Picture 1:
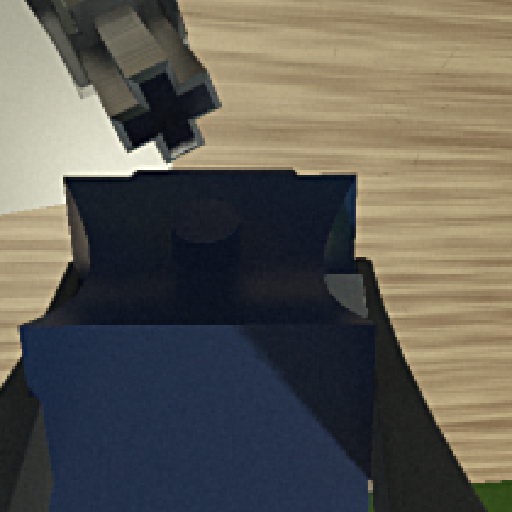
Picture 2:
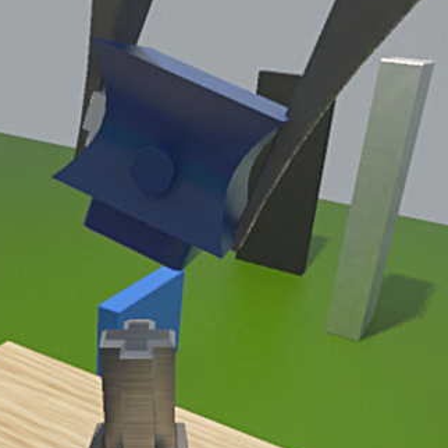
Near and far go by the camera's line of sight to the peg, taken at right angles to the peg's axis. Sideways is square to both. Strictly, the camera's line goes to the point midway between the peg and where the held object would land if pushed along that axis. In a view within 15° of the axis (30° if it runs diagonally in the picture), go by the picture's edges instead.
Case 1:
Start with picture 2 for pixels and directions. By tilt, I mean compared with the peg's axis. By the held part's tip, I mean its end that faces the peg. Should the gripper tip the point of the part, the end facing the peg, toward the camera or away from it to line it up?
Toward the camera
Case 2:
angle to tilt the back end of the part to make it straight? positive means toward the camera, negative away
-2°
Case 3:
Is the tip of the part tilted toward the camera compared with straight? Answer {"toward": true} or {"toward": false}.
{"toward": false}
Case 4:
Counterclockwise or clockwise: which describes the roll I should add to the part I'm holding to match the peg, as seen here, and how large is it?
Counterclockwise, 18°.
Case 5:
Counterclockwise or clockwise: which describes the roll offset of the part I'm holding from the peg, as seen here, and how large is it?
Clockwise, 18°.
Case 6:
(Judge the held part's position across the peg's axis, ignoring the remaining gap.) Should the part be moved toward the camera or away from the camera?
toward the camera
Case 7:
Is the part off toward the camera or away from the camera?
away from the camera
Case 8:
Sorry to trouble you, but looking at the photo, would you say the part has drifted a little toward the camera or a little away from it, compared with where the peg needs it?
away
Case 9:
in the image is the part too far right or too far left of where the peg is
too far right
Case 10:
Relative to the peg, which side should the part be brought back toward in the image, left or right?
Left
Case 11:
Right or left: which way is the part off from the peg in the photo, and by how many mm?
Right, 2.7 mm
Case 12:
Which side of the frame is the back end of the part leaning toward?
Right
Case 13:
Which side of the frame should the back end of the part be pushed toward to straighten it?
Left
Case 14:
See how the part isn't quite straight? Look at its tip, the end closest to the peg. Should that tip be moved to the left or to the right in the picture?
Right
